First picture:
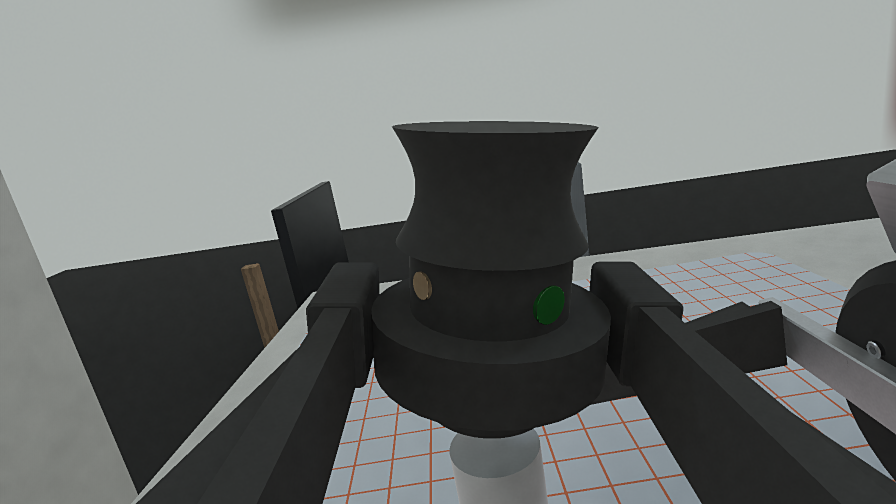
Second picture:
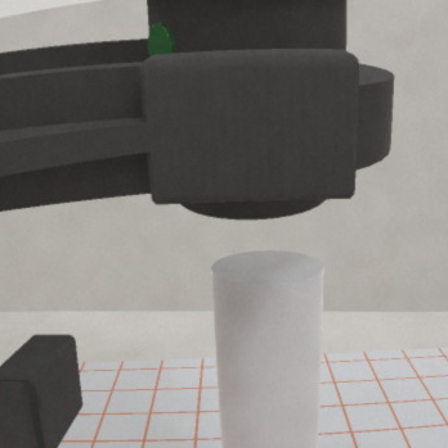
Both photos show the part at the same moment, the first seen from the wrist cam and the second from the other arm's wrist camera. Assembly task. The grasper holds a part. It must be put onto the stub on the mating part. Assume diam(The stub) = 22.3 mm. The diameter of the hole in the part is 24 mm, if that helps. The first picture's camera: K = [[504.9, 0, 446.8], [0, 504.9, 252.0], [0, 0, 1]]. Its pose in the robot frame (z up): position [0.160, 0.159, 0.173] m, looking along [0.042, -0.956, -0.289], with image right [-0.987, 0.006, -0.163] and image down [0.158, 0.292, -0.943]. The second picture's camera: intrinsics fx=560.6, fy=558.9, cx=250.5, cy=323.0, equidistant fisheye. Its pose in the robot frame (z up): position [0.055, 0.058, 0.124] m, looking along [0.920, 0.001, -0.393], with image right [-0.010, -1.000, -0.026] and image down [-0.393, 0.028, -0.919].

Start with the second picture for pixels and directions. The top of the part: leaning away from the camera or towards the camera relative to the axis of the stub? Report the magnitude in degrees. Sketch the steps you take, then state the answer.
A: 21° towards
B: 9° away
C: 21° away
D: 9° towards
If it were straight, the part would be seen about 80° from end-on
It's seen about 71° from end-on
Its top leans 80 - 71 = 9° towards the camera, so its lower end points away from the camera
Final answer: D
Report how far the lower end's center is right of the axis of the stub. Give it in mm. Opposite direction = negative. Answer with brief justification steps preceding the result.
Lower end at (252, 192), stub at (267, 265)
Gap along the axis ≈ 14.8 mm
Pushed straight on, it lands at (254, 266)
Its miss has a component of 12.7 px left
Scale that way ≈ 5.05 px/mm
Offset = 12.7 / 5.05 = 2.5 mm
Final answer: -2.5
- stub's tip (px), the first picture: (494, 444)
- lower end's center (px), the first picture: (486, 399)
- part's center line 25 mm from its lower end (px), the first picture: (489, 298)
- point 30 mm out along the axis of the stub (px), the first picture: (476, 335)
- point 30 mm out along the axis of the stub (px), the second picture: (264, 112)
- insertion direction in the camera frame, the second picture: [0.03, 0.92, 0.39]
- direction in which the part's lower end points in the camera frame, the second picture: [0.03, 0.84, 0.54]
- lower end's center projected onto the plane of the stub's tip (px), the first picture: (495, 451)
